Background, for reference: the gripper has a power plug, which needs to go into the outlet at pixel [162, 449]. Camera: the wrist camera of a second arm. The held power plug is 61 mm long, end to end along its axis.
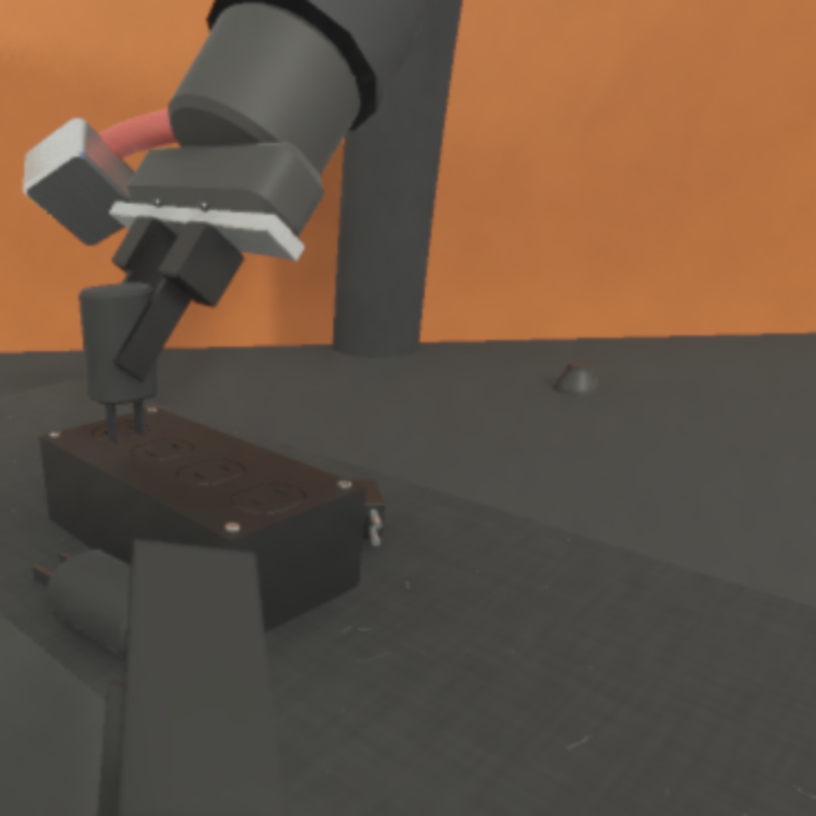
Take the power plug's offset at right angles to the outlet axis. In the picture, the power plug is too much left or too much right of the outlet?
Too much left
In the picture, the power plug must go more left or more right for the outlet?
More right
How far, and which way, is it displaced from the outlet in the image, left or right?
14.5 mm left
